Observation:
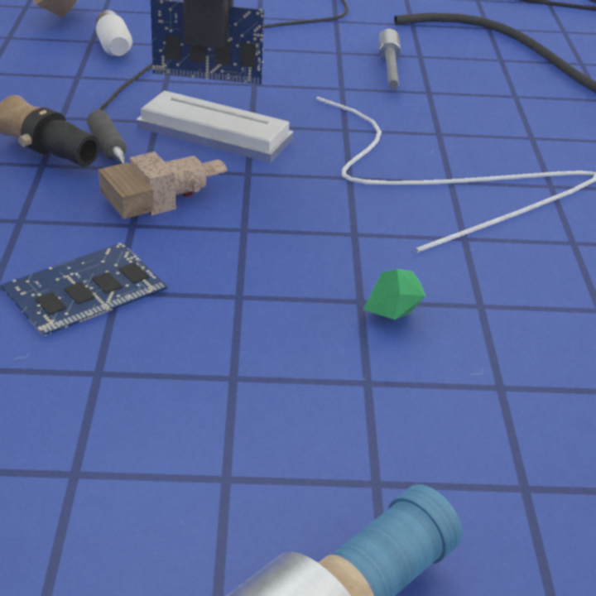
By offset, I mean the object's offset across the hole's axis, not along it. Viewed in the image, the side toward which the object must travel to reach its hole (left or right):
Right
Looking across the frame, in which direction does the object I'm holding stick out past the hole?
To the left.
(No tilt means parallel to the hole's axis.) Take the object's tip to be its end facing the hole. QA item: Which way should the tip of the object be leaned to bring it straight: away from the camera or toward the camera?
The tip should be leaned 2° away from the camera.
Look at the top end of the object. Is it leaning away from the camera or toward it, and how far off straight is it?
Away from the camera, 2 degrees
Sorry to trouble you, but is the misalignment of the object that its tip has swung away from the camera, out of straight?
No
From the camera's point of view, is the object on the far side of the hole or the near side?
The near side
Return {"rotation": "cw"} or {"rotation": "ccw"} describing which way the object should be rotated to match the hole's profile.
{"rotation": "cw"}
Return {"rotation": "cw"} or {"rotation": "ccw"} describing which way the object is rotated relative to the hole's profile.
{"rotation": "ccw"}
